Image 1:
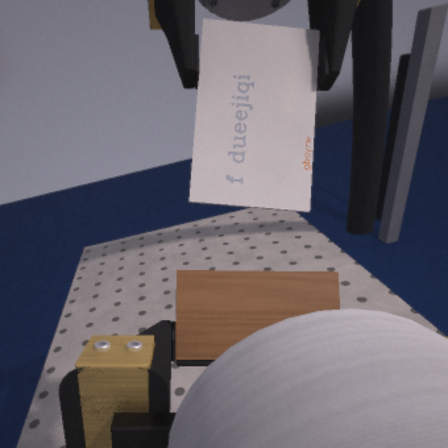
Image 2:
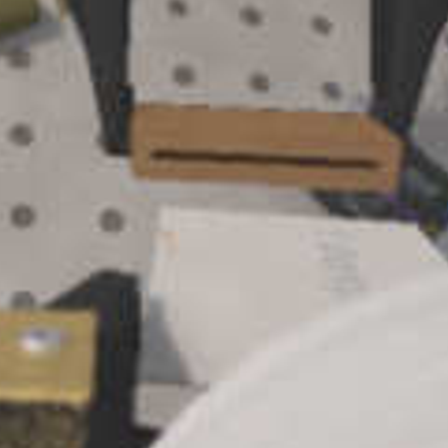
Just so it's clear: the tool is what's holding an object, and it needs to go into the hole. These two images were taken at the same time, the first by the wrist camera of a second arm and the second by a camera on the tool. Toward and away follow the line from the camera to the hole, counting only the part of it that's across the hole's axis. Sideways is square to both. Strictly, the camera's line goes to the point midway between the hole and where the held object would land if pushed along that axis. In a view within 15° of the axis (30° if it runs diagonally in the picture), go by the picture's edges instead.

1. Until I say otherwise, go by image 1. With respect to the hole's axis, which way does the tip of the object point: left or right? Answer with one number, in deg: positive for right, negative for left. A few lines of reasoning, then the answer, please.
Tip at (249, 207)
50 mm back along its center line: (256, 99)
If it were straight, that would be at (247, 102)
The difference has a component of 8.9 px right
At about 2.26 px/mm, that's 8.9 / 2.26 = 3.9 mm
Its tail end leans asin(3.9 / 50) = 4° that way, so its tip points left
Answer: -4

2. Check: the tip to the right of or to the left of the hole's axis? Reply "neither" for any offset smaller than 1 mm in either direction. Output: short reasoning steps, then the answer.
Tip at (249, 207), hole at (254, 274)
Gap along the axis ≈ 31.4 mm
Pushed straight in, it lands at (250, 276)
Its miss has a component of 3.7 px left
Scale that way ≈ 2.39 px/mm
Offset = 3.7 / 2.39 = 1.5 mm
Answer: Left

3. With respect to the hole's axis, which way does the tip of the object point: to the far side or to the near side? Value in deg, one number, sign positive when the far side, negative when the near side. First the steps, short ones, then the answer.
Tip at (249, 207)
50 mm back along its center line: (256, 99)
If it were straight, that would be at (247, 102)
The difference has a component of 1.8 px to the near side
At about 1.64 px/mm, that's 1.8 / 1.64 = 1.1 mm
Its tail end leans asin(1.1 / 50) = 1° that way, so its tip points to the far side
Answer: 1

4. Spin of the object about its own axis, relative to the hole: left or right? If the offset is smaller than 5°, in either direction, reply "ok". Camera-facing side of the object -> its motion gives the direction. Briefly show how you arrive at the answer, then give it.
Across its tip, its midline runs from (192, 202) to (306, 212)
Matched to the hole, that would run from (192, 202) to (306, 212)
So it's rolled about 0°
Answer: ok

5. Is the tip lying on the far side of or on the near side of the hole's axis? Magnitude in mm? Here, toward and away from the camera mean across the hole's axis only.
Far side, 4.4 mm

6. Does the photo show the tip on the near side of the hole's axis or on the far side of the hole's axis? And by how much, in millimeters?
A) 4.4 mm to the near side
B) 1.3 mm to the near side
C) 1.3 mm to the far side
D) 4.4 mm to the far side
D
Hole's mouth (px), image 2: (266, 161)
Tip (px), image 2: (287, 217)
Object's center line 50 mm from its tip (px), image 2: (317, 296)
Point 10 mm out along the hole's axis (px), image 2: (272, 171)
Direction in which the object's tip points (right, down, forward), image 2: [0.05, -0.30, 0.95]
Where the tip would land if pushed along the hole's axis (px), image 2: (266, 179)
